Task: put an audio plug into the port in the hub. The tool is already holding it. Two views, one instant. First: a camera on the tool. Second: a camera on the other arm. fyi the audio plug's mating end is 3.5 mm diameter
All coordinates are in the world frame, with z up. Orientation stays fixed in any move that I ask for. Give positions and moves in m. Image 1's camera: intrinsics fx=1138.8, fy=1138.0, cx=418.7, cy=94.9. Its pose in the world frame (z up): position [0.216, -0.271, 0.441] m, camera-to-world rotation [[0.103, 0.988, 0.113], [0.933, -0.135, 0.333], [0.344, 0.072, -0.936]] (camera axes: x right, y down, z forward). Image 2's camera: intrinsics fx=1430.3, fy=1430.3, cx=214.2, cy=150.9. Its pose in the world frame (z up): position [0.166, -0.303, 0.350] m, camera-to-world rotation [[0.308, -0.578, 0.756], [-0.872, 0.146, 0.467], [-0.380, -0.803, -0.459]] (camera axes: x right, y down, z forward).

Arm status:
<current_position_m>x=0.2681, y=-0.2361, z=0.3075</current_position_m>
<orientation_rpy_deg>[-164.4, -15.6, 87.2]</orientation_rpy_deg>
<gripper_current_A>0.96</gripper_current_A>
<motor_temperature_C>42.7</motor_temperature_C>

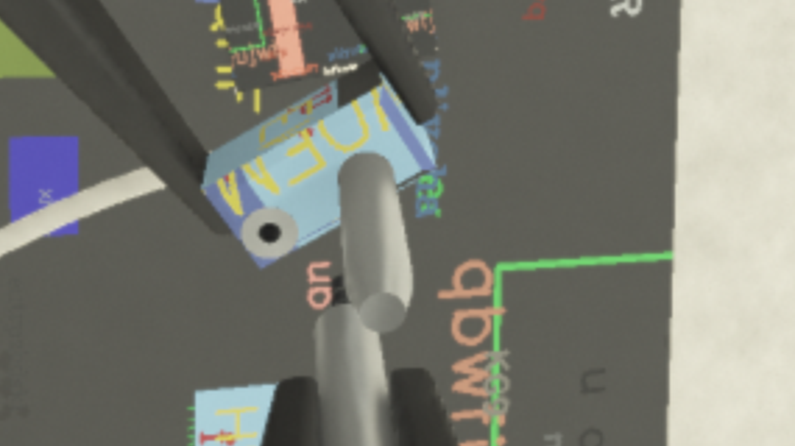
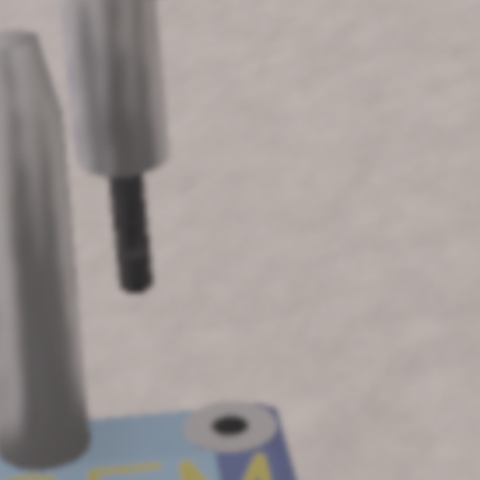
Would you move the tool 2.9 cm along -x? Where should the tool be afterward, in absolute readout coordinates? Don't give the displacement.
x=0.2391, y=-0.2361, z=0.3075
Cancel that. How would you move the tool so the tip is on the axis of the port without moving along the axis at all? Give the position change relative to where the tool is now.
x=-0.0040, y=-0.0105, z=-0.0020
